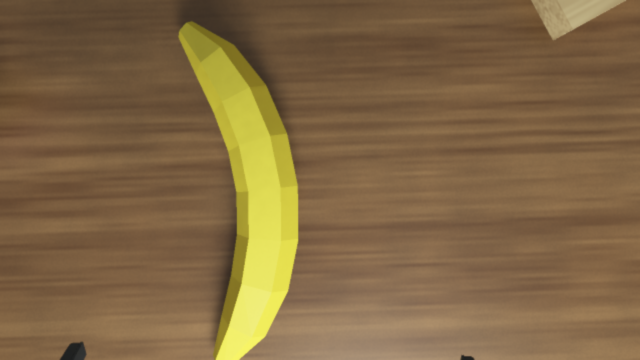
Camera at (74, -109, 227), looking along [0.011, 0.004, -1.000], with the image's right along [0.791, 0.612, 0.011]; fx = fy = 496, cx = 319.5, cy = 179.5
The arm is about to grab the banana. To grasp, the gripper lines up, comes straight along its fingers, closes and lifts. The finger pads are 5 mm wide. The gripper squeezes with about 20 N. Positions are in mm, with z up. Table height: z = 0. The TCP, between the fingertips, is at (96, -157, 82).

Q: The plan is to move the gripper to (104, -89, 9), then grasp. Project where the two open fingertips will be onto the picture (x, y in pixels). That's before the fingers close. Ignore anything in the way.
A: (272, 178) and (520, 188)

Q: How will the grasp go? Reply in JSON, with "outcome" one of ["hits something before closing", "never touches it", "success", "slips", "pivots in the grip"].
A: {"outcome": "hits something before closing"}

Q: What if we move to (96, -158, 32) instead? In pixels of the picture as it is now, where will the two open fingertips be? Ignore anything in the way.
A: (142, 306) and (420, 316)

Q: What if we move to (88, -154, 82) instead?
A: (72, 322) and (446, 335)

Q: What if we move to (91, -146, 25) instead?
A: (157, 271) and (426, 280)

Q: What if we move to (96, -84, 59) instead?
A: (250, 152) and (570, 165)
